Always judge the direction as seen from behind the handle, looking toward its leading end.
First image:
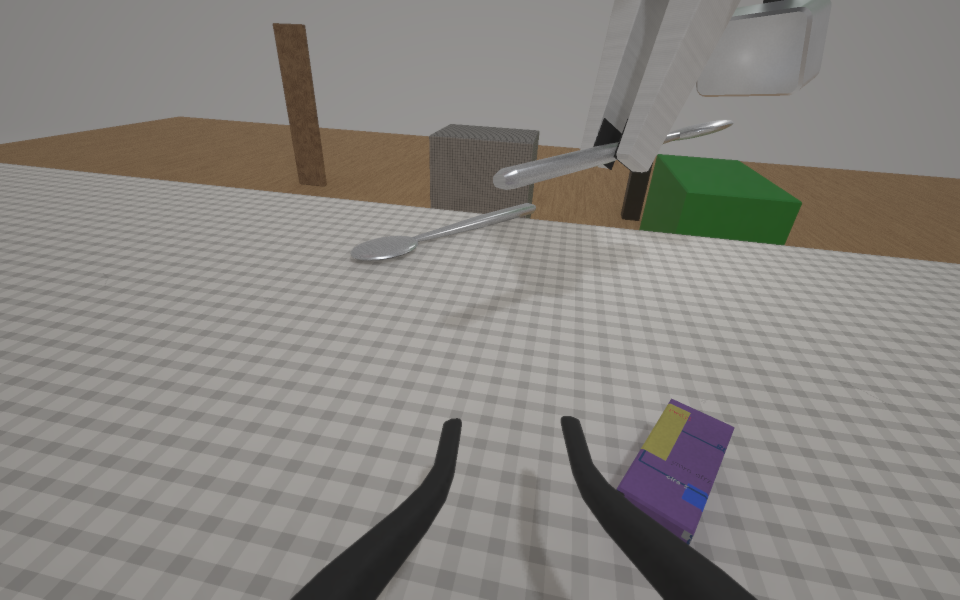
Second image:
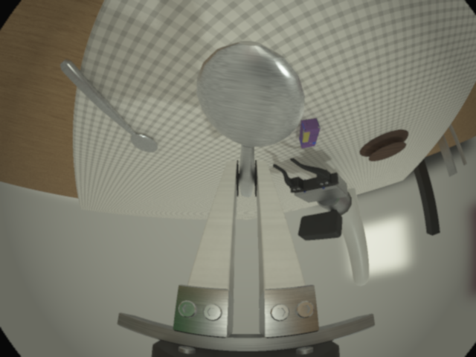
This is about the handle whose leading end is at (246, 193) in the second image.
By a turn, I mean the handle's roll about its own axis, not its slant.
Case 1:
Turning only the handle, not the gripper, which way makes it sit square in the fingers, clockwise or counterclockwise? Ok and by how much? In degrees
counterclockwise, 13°
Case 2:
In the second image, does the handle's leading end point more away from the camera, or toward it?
away
